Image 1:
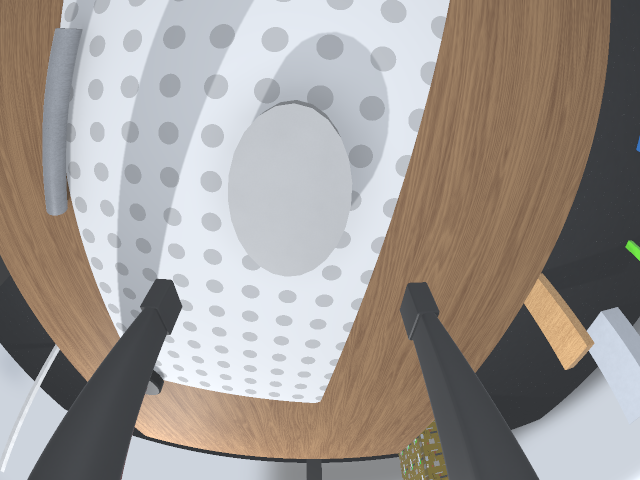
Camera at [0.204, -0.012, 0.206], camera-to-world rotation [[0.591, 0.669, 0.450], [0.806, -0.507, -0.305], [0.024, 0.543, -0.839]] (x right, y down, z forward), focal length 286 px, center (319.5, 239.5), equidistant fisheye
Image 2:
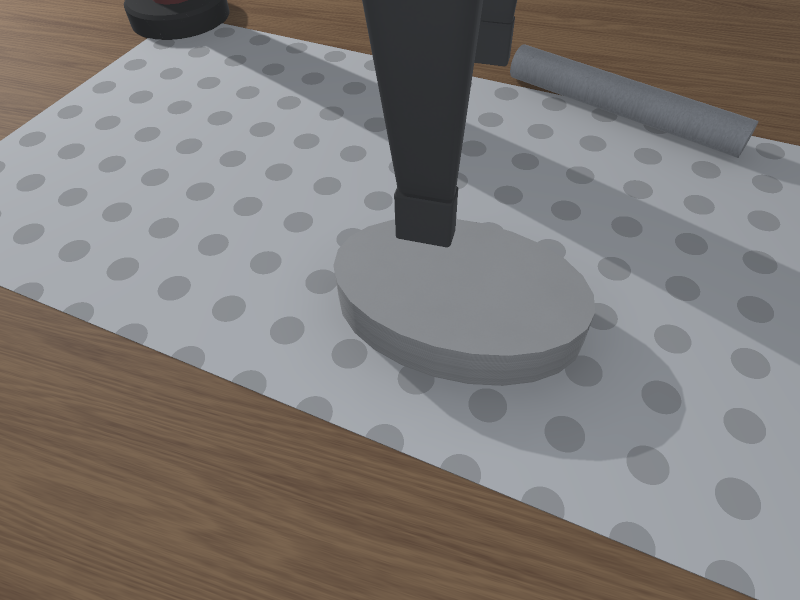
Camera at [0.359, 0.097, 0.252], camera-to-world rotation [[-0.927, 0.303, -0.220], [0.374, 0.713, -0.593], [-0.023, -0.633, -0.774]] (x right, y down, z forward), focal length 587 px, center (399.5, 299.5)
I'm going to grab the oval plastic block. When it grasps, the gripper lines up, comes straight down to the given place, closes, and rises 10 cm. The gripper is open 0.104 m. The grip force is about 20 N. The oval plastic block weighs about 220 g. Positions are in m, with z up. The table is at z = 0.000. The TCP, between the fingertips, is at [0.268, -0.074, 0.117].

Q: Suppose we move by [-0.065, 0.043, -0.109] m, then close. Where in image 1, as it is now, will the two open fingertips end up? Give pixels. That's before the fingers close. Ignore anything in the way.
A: [214, 95] and [366, 94]

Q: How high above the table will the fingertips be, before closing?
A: 0.008 m

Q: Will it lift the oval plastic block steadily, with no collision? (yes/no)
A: no
